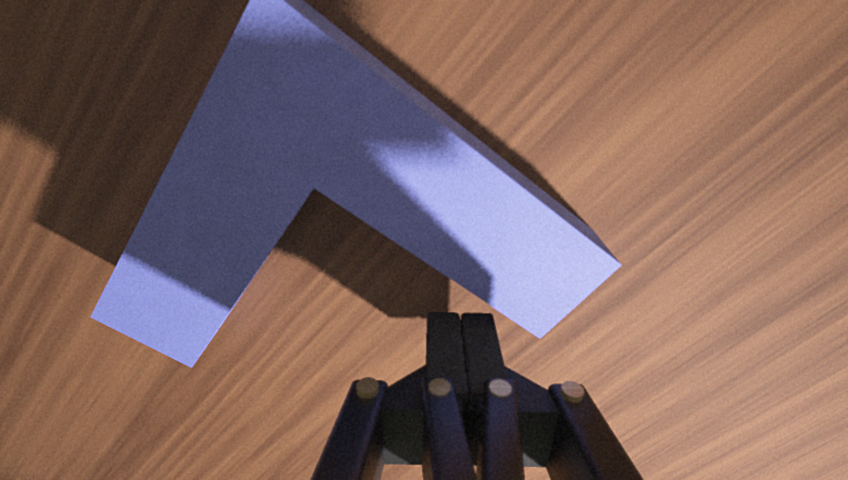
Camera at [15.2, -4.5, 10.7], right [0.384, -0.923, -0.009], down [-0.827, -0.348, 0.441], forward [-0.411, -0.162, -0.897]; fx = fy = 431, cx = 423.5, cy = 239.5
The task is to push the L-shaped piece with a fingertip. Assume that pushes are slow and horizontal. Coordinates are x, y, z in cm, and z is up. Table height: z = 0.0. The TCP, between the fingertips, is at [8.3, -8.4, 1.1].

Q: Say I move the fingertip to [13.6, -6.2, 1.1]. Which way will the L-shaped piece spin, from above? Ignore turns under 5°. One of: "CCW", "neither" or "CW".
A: CCW
